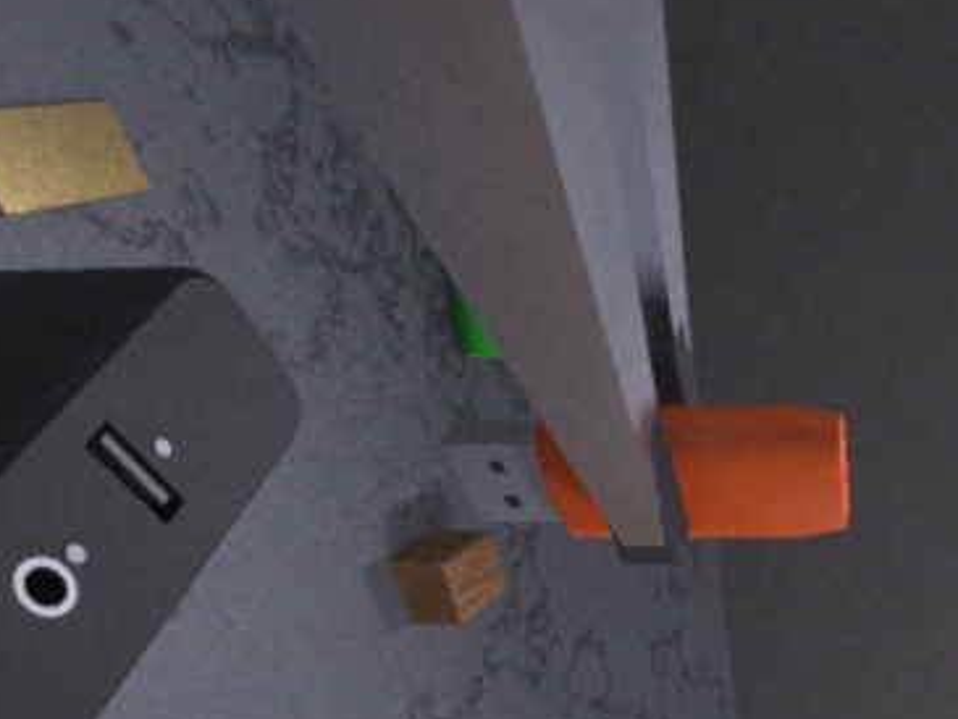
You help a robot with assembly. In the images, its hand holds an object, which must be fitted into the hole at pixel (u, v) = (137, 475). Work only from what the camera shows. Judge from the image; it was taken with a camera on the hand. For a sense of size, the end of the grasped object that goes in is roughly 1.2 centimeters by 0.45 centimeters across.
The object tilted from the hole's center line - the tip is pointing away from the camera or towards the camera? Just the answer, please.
towards
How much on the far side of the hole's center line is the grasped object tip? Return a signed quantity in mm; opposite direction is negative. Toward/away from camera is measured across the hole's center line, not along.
6.8
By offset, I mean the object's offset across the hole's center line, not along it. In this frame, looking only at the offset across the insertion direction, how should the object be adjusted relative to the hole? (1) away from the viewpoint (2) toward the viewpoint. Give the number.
2
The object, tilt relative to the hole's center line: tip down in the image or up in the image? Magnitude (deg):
0 degrees
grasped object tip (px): [465, 473]
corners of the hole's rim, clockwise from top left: [106, 419], [186, 500], [166, 526], [83, 445]
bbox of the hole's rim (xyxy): [83, 419, 186, 526]
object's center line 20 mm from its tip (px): [623, 473]
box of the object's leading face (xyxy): [438, 420, 488, 522]
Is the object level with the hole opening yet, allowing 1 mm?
no
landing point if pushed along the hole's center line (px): [185, 472]
